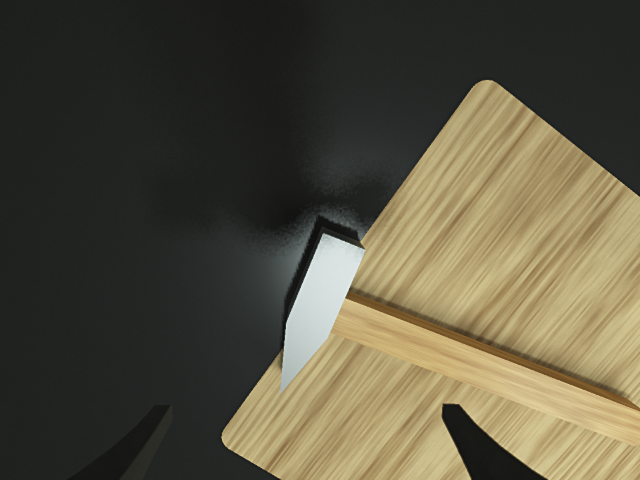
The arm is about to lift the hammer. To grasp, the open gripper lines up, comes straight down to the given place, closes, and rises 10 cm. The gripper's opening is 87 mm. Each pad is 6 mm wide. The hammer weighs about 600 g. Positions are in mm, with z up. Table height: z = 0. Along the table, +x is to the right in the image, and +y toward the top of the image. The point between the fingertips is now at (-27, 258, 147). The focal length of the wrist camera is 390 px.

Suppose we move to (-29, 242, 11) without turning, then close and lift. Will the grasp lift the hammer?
No

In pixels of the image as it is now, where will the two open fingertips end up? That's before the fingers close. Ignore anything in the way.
(242, 309) and (371, 310)

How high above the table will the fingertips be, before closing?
11 mm

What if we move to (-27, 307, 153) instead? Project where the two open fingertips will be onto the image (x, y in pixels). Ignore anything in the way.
(153, 269) and (458, 270)

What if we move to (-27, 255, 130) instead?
(189, 393) and (426, 392)

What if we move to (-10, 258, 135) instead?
(234, 390) and (480, 389)

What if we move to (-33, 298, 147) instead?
(144, 292) and (430, 293)

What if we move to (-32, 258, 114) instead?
(189, 362) and (404, 362)

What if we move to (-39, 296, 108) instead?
(169, 268) and (385, 269)
